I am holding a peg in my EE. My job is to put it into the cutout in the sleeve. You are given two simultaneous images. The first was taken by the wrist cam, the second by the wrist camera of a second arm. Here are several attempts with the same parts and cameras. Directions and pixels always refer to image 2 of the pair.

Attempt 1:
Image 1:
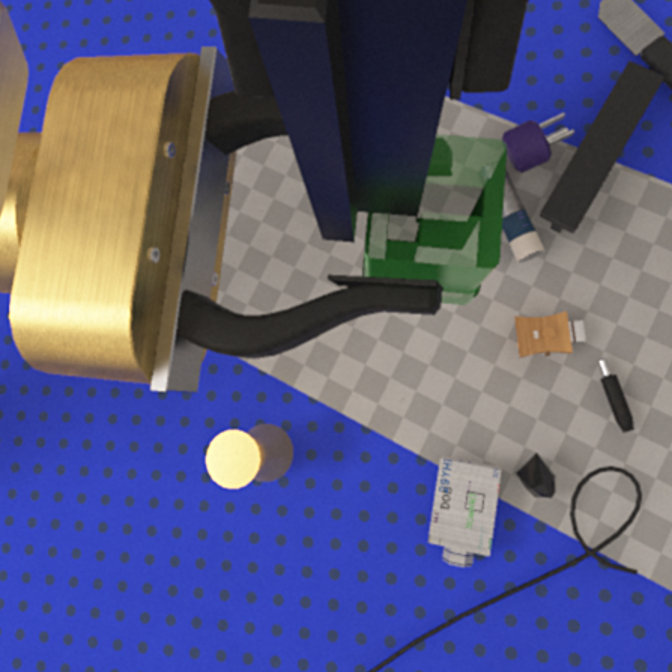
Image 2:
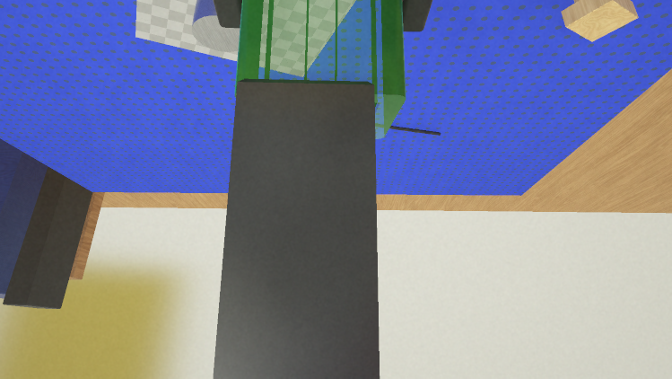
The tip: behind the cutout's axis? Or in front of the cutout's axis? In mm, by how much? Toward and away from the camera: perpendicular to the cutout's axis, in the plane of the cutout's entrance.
16.5 mm in front
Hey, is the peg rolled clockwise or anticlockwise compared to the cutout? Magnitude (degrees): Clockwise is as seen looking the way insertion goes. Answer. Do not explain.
0.1° clockwise
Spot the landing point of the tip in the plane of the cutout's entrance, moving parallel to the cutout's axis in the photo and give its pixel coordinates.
(307, 94)

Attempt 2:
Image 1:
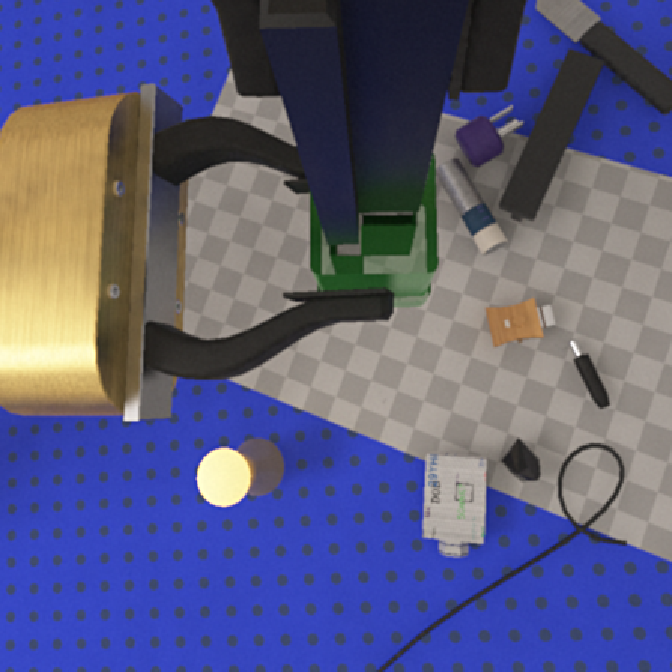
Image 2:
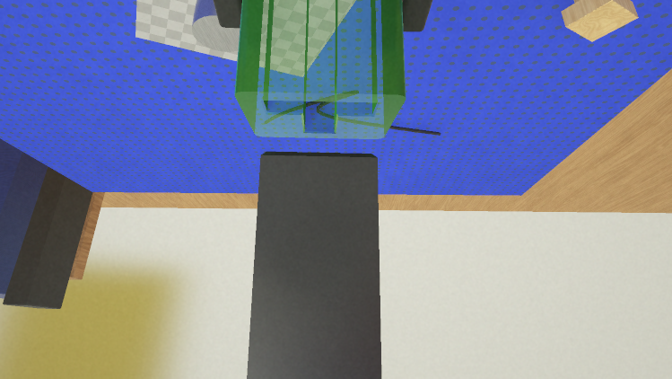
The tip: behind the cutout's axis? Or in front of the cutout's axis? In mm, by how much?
0.0 mm
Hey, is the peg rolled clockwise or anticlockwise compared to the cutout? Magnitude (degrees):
0.0°
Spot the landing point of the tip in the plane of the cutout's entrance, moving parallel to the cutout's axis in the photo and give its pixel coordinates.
(319, 119)

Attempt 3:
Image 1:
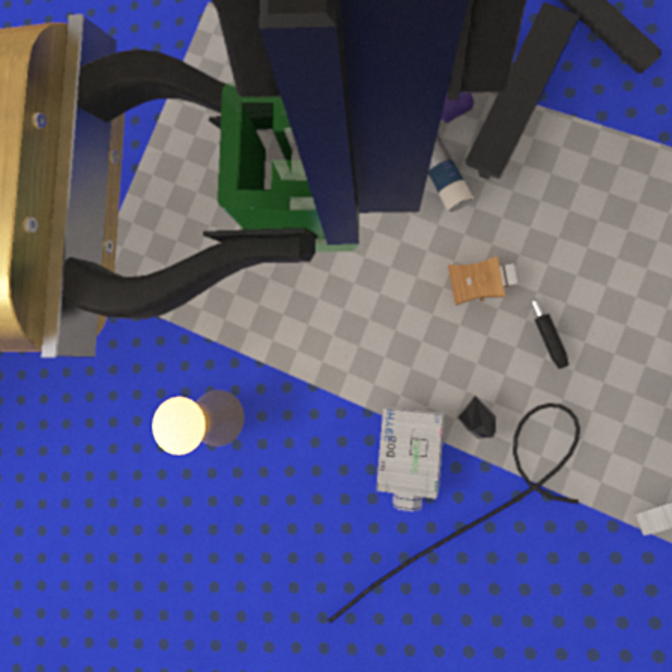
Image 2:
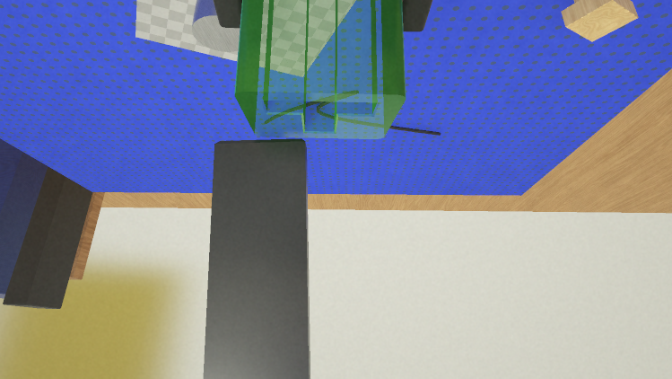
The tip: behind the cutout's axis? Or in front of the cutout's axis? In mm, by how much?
25.1 mm behind
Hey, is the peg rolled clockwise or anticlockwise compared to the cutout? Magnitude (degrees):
1.6° anticlockwise
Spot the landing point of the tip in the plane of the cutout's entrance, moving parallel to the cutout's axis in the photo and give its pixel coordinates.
(266, 142)
